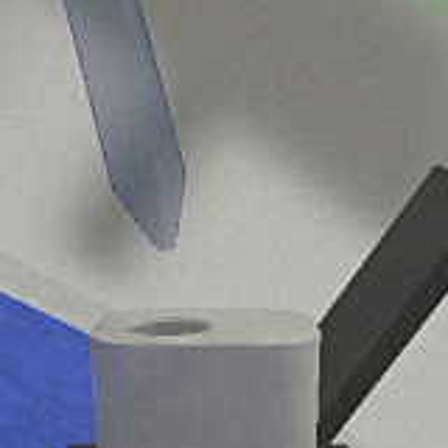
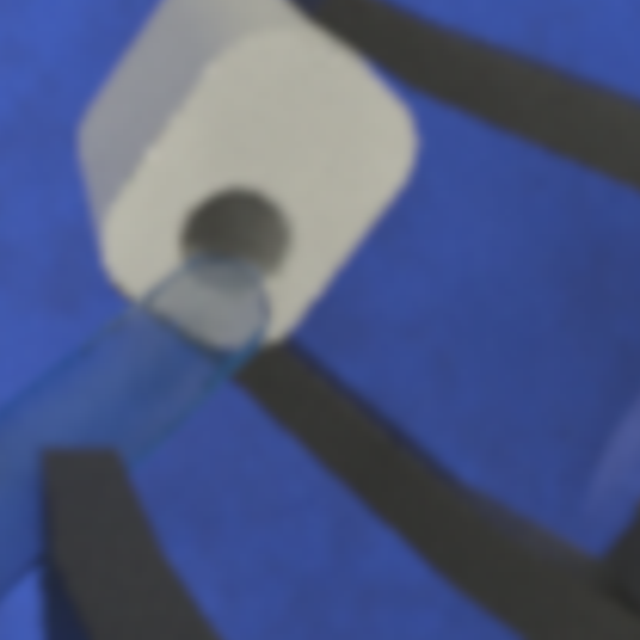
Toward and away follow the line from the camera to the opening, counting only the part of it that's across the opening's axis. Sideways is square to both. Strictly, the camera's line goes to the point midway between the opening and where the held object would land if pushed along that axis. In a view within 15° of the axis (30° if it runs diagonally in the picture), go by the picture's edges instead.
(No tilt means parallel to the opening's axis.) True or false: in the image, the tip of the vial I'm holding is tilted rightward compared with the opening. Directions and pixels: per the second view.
True
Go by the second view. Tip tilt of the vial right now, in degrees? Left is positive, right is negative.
-25°
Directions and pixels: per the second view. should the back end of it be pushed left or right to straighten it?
right
